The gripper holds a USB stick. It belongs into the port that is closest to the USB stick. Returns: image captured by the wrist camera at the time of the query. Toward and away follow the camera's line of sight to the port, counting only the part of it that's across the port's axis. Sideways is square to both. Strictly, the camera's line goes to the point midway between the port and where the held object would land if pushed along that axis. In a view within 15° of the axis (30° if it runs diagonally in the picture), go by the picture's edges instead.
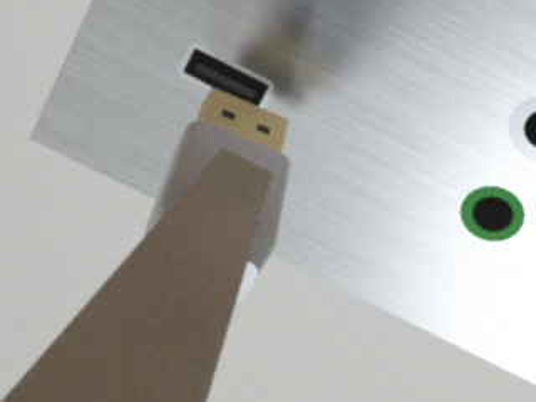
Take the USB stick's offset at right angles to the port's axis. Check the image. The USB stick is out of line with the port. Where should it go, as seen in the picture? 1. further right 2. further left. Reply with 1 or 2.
2
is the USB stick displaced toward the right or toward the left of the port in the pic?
toward the right
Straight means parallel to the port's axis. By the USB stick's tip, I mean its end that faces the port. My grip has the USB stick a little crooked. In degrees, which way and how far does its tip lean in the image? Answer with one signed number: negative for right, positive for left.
10°
